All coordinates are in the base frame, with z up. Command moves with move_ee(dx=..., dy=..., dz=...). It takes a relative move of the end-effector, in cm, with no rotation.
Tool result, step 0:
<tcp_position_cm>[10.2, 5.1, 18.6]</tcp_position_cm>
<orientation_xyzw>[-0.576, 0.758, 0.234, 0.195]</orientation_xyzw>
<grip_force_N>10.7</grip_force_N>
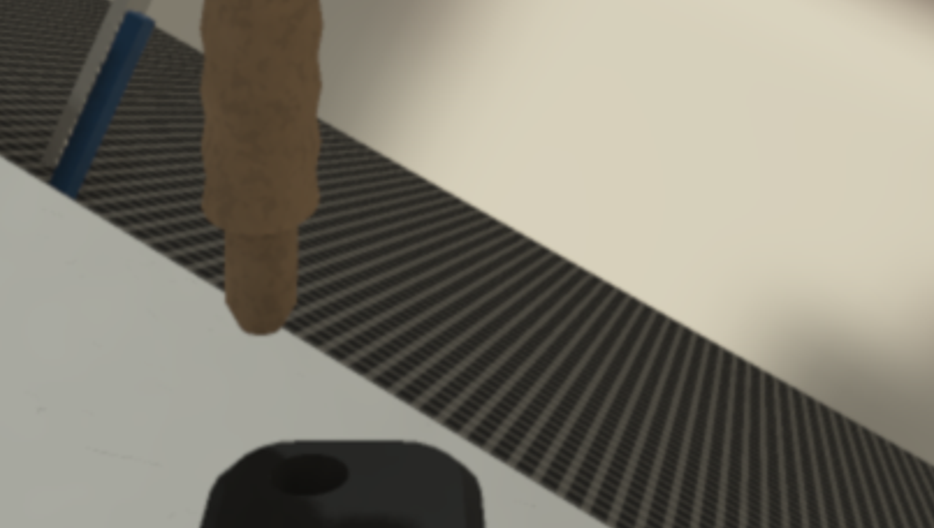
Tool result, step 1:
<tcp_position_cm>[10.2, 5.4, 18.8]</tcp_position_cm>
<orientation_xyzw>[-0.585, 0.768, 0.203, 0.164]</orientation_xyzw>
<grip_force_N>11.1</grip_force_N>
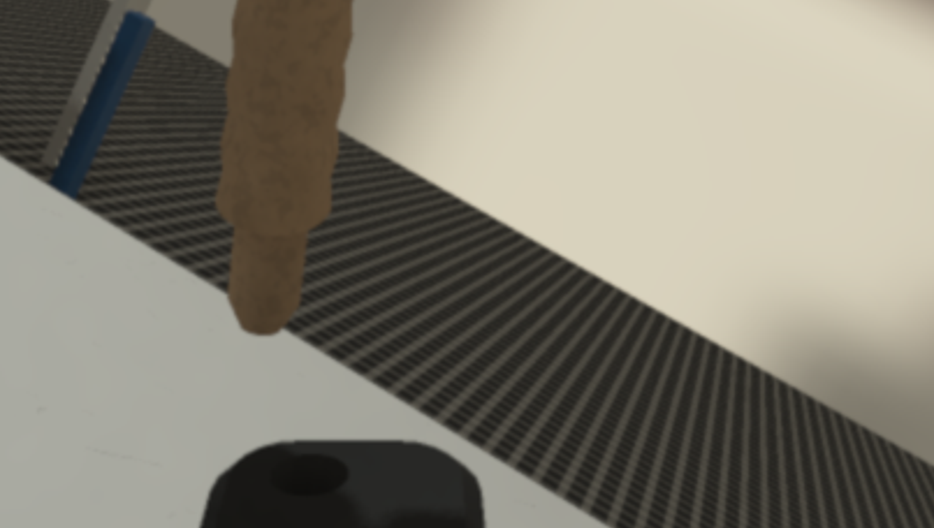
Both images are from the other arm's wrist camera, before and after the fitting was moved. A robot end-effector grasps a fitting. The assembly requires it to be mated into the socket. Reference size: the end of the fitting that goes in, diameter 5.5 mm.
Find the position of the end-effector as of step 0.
[10.2, 5.1, 18.6]
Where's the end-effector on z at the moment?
18.8
